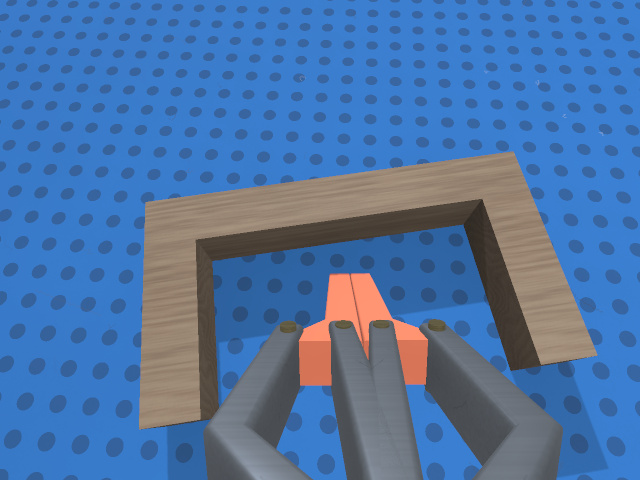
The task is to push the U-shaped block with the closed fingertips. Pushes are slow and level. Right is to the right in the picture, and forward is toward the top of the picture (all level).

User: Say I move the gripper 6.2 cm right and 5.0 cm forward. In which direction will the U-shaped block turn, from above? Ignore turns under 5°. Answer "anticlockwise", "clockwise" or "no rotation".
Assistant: anticlockwise

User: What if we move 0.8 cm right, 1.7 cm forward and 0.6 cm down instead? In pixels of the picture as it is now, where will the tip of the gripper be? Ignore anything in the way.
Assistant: [366, 254]

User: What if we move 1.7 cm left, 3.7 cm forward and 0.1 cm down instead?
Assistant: [308, 210]
